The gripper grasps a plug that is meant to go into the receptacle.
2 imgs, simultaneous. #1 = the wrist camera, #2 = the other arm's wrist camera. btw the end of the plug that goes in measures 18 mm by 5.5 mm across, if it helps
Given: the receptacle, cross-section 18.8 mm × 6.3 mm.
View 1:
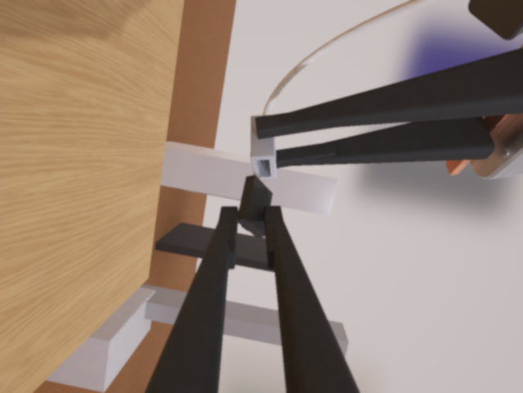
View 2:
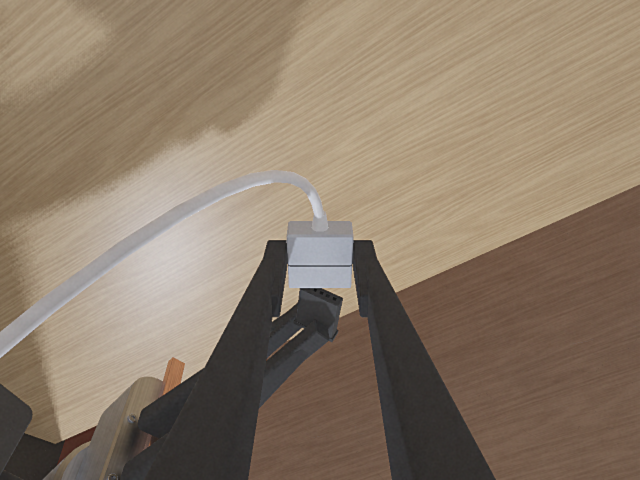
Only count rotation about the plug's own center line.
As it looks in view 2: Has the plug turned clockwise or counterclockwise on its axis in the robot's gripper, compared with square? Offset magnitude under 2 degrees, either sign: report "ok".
clockwise
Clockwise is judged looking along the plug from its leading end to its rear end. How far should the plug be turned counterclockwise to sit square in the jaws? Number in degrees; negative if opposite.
31
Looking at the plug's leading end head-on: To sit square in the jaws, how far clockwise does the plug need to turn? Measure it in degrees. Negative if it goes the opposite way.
-31
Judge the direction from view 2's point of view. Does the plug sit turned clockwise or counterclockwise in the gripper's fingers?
clockwise
